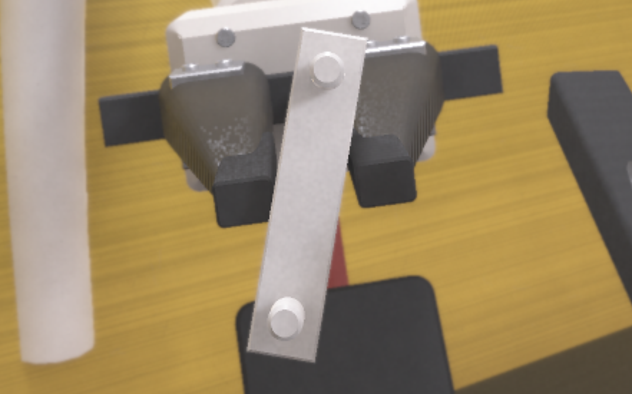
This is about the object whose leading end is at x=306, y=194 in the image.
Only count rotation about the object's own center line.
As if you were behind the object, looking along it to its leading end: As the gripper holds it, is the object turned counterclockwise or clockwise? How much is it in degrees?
Counterclockwise, 17°

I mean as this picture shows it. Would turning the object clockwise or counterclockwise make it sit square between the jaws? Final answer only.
Counterclockwise

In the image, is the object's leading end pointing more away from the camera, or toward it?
Toward
